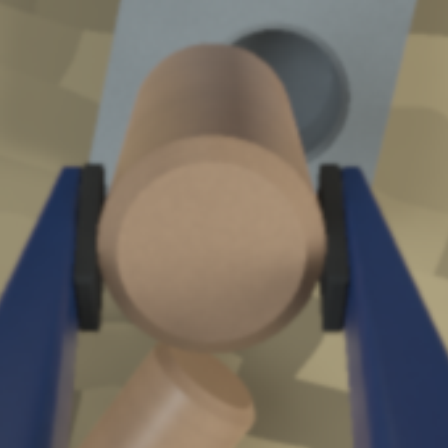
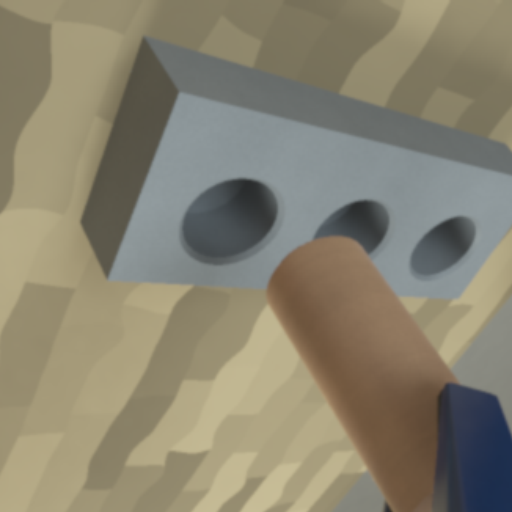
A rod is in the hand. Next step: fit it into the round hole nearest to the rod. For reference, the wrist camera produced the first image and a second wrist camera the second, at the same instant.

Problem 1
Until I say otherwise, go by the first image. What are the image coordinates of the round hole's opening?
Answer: (273, 98)
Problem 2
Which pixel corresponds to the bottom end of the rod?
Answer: (211, 117)
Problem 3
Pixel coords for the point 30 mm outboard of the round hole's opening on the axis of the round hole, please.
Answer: (286, 141)
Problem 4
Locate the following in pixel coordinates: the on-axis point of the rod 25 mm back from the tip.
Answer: (211, 164)
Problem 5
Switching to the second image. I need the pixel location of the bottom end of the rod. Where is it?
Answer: (313, 272)
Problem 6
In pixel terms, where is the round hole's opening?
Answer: (233, 223)
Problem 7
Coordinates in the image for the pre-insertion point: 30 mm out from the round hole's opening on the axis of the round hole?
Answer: (291, 318)
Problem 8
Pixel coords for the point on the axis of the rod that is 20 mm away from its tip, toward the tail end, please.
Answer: (360, 344)
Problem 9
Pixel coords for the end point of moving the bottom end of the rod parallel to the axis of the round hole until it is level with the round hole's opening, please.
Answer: (255, 184)
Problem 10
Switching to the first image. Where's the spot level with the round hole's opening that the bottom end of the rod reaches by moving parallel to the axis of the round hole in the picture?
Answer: (210, 80)
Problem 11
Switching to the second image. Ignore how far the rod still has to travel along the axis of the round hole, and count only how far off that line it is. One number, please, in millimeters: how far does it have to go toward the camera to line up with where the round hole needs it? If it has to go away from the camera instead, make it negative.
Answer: -6.4 mm
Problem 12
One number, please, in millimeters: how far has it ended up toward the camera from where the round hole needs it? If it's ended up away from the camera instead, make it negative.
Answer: +6.4 mm
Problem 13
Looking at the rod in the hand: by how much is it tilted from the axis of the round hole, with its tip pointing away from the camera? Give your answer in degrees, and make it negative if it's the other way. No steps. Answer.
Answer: 1
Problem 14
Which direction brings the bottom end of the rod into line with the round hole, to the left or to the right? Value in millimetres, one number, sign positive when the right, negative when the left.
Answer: -8.4
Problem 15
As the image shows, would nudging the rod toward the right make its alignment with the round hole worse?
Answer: Yes
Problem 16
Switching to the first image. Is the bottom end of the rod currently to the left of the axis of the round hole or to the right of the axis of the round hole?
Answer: left
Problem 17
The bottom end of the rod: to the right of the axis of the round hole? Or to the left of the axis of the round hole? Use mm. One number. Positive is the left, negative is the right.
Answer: 10.2
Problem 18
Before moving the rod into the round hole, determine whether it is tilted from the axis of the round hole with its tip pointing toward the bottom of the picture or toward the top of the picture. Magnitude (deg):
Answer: 0°
